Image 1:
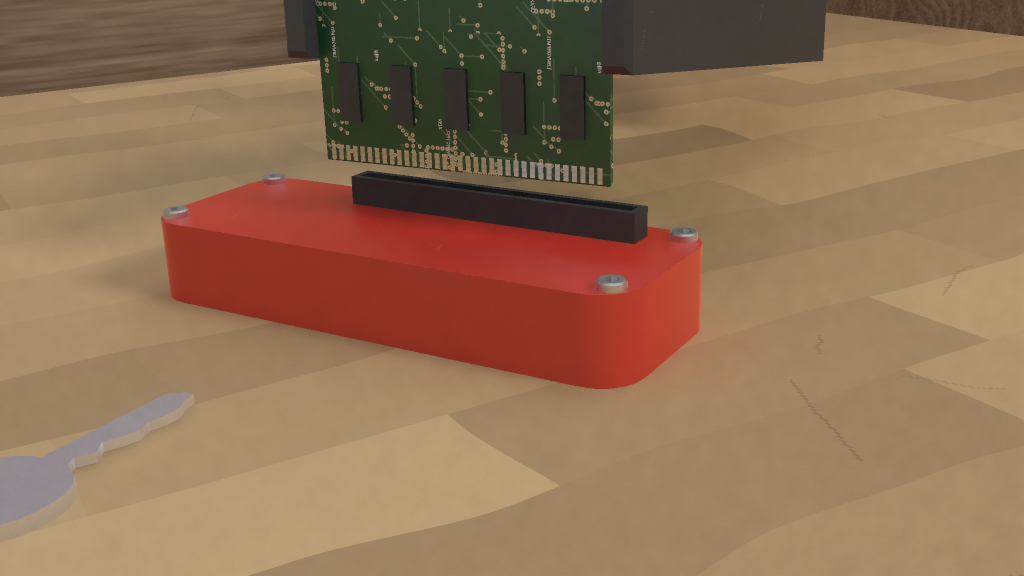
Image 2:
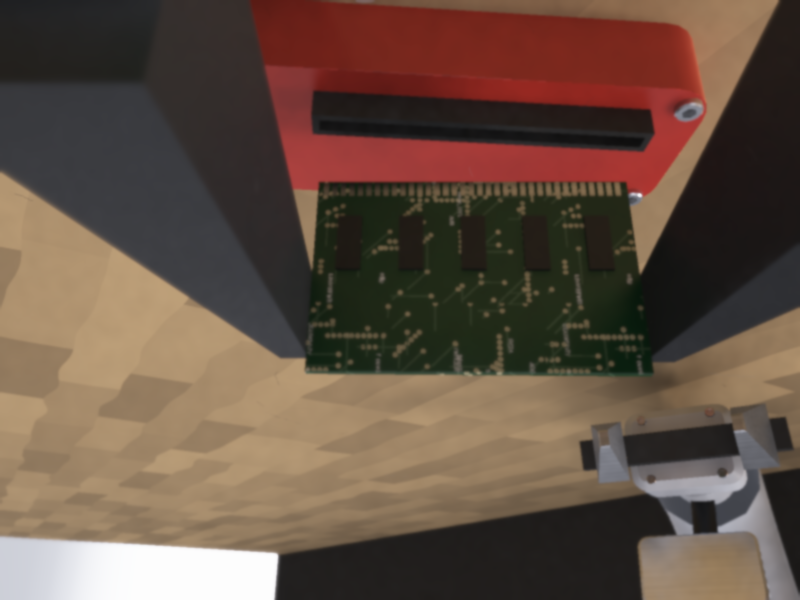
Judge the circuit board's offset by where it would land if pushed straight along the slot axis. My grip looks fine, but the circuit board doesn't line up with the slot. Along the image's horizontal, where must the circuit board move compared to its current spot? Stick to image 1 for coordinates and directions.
To the right of it.
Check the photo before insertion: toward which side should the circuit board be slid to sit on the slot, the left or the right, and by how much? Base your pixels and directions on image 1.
The right, 6.3 mm
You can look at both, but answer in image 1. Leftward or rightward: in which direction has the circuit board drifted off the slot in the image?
Leftward
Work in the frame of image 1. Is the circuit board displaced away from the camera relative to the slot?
No
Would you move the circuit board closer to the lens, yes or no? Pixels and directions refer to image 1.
No
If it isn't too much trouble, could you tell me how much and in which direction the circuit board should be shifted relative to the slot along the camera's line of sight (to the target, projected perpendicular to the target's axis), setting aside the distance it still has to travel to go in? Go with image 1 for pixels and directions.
7.7 mm away from the camera
